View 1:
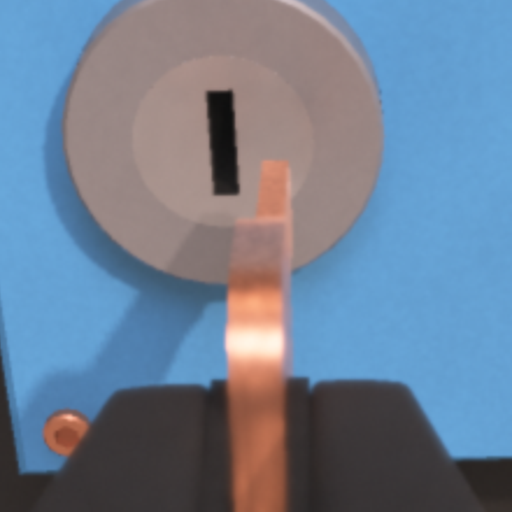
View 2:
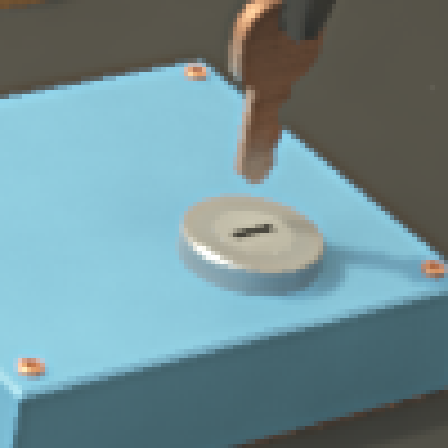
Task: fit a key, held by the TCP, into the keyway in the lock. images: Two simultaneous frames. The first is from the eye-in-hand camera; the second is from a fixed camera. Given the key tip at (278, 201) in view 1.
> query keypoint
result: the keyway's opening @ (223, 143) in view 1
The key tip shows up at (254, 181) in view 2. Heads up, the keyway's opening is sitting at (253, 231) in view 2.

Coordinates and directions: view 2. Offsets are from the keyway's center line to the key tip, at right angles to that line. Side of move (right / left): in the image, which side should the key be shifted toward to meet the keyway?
Right
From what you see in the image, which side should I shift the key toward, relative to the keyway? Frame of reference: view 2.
The right
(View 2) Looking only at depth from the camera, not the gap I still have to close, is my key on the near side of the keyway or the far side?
It's on the far side.
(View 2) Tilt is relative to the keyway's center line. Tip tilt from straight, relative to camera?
2° away from the camera.
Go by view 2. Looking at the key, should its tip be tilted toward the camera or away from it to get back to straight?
toward
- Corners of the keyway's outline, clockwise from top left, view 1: (205, 90), (233, 89), (239, 194), (213, 195)
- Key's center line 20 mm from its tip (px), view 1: (269, 310)
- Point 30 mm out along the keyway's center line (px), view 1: (201, 315)
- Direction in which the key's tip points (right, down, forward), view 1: [0.02, -0.46, 0.89]
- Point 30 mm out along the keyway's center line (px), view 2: (281, 87)
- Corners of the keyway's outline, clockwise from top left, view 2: (229, 233), (269, 224), (276, 230), (236, 239)
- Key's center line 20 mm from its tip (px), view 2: (269, 87)
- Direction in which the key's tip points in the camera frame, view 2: [-0.14, 0.85, 0.51]
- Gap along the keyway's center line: 8 mm
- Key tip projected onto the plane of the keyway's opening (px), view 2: (247, 217)
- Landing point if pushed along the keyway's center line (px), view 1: (280, 163)
